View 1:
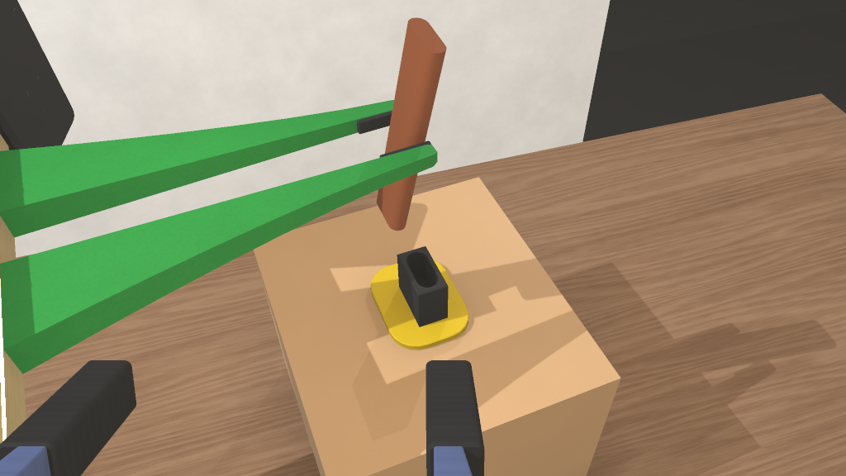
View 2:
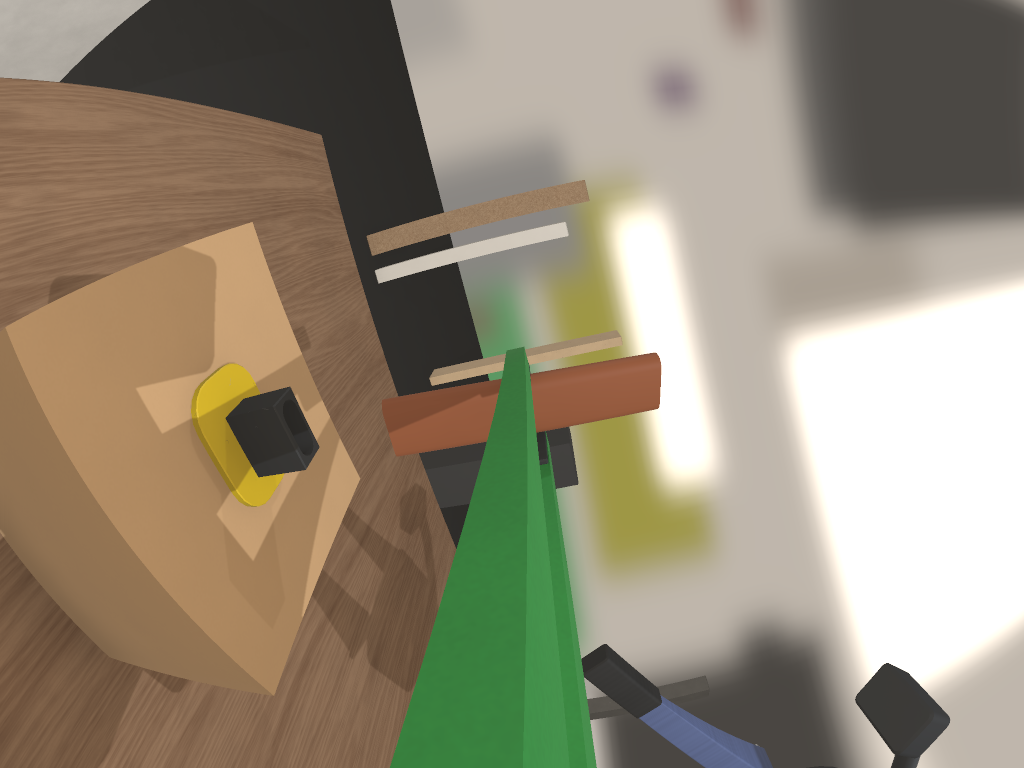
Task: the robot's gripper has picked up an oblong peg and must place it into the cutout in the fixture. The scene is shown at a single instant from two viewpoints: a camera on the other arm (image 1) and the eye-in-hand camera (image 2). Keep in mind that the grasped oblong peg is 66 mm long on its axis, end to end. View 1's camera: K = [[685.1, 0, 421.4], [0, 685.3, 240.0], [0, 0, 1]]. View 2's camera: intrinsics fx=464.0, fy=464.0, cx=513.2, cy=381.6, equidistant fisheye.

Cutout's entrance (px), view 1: (422, 269)
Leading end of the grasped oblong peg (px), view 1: (390, 213)
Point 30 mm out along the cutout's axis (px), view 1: (420, 208)
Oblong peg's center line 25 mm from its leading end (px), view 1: (402, 155)
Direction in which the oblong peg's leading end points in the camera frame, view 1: [-0.17, 0.65, 0.74]
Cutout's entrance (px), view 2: (298, 427)
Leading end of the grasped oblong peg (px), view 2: (390, 428)
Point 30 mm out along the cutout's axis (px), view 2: (392, 408)
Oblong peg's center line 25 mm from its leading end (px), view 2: (493, 410)
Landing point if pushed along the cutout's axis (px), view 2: (283, 449)
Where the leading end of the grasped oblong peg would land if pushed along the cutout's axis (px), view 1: (395, 278)
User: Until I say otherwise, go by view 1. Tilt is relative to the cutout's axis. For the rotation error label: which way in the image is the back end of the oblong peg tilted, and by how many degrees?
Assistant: Right, 11°
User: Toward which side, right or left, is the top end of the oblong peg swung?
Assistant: right
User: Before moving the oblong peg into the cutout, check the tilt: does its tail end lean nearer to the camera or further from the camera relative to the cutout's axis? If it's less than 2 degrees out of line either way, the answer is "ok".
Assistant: Nearer
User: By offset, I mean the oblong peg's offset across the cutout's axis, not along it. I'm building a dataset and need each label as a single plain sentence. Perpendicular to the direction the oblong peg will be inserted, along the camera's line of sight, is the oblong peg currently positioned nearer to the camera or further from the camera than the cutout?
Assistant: It is positioned nearer to the camera.
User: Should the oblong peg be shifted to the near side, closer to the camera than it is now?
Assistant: No
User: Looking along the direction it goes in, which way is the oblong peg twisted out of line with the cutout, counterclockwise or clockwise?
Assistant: It's twisted 3° counterclockwise out of line.
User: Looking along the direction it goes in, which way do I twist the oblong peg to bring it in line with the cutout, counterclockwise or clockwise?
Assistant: Twist it 3° clockwise.
